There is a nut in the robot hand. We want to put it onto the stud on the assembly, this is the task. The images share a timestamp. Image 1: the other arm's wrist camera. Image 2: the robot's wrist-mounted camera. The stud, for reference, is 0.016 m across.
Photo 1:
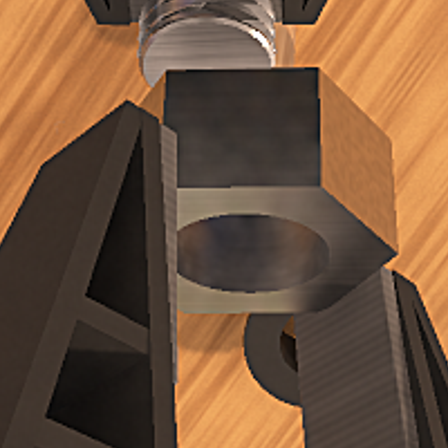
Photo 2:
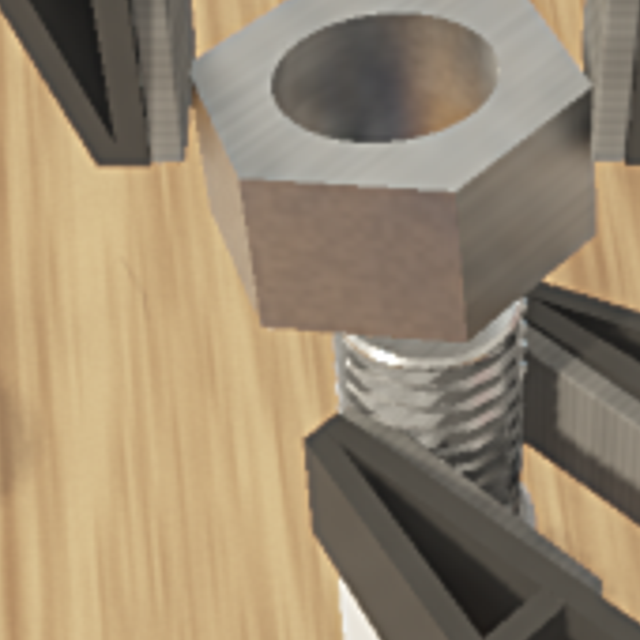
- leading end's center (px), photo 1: (249, 139)
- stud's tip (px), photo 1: (207, 67)
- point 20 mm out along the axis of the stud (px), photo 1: (206, 213)
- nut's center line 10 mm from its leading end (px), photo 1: (247, 223)
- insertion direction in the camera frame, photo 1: [-0.01, -0.73, 0.68]
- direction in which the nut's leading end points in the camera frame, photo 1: [0.03, -0.79, 0.61]
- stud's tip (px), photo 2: (427, 293)
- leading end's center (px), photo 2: (400, 225)
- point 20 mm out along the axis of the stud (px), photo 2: (420, 103)
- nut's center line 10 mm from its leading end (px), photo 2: (389, 116)
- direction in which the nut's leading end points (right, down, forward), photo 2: [0.07, 0.79, 0.61]
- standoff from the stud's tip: 12 mm
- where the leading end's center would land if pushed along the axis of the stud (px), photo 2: (405, 334)
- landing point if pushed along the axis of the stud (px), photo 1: (246, 55)
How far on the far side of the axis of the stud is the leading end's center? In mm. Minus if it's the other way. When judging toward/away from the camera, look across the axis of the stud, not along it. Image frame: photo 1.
-2
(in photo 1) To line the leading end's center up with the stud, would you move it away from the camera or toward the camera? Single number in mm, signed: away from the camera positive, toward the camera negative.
+2
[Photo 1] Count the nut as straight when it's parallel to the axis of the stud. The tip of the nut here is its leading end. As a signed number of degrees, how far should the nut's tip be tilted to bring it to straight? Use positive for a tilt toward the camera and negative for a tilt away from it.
-5.6°
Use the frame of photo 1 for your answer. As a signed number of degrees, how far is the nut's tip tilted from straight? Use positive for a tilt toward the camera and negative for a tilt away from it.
+5.6°
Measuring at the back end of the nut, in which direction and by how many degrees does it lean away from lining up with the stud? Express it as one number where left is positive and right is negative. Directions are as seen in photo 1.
+2.0°
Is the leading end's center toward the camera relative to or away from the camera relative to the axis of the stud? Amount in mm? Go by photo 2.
4 mm toward
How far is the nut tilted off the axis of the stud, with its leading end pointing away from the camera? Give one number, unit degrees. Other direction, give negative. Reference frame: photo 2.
-5.3
